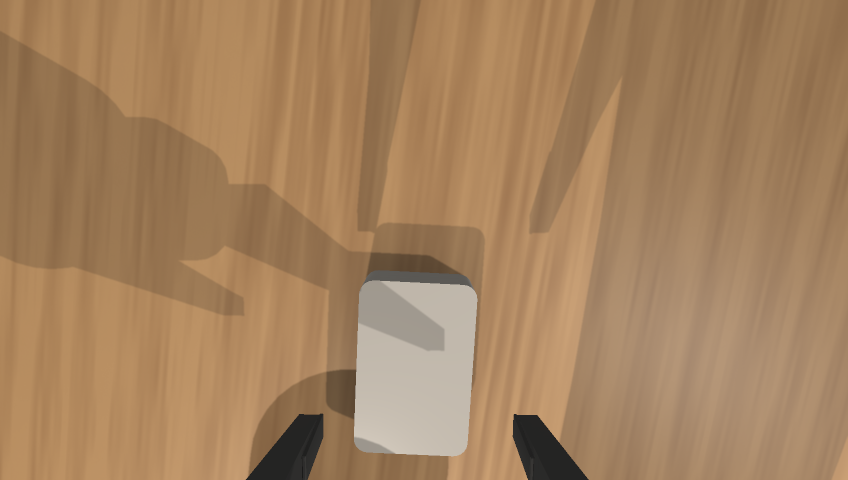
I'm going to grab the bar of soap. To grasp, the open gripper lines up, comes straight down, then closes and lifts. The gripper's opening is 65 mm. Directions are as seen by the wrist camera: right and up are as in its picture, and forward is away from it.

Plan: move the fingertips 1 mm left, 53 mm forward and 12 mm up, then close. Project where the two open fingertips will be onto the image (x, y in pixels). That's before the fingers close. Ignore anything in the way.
[345, 355] and [489, 355]

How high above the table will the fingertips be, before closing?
11 mm

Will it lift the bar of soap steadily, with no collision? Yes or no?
Yes

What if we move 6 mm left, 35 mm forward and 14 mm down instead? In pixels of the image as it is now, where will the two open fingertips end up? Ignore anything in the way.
[325, 427] and [482, 427]
